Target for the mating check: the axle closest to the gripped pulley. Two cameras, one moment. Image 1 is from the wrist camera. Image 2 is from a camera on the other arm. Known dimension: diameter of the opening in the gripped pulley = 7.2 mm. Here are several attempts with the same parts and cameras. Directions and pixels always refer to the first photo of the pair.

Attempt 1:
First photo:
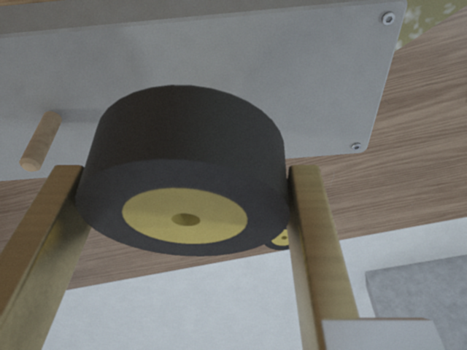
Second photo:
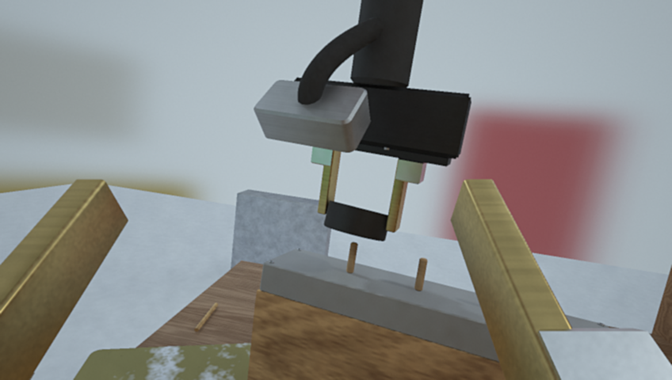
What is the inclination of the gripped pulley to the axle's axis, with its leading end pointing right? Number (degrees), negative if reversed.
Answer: 2
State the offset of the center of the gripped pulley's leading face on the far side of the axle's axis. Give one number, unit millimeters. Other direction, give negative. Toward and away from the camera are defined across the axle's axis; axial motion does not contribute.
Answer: -10

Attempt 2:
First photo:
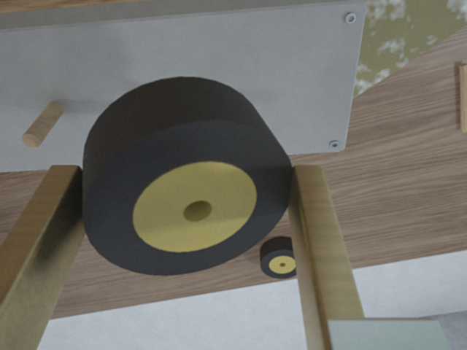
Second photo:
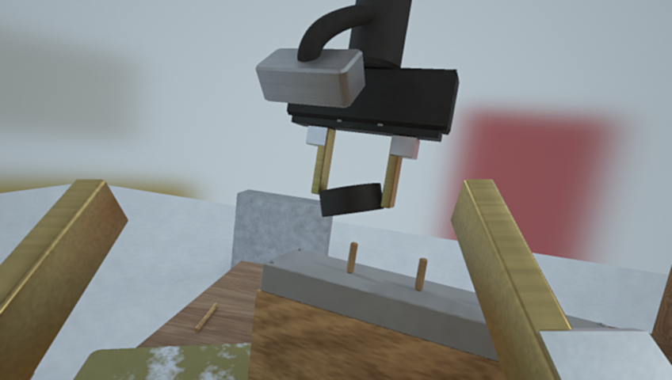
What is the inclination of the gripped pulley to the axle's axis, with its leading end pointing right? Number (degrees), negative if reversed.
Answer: -18
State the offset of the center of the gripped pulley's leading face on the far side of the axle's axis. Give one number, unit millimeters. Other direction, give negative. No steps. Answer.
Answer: -9

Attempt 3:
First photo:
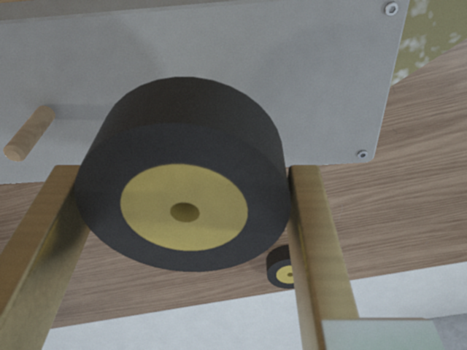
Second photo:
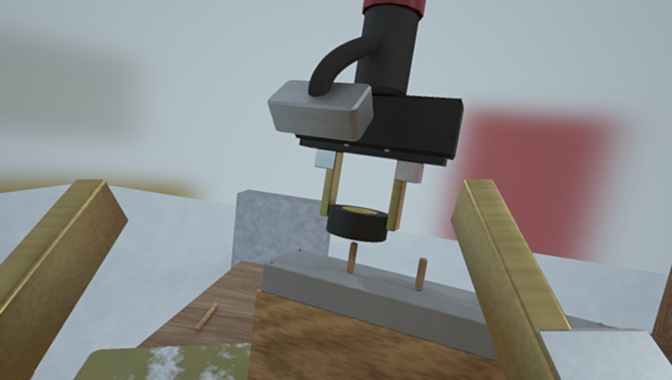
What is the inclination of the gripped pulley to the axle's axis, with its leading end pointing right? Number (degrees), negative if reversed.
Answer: 0
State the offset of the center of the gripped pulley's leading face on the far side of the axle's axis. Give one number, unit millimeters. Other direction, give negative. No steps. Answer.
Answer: 0
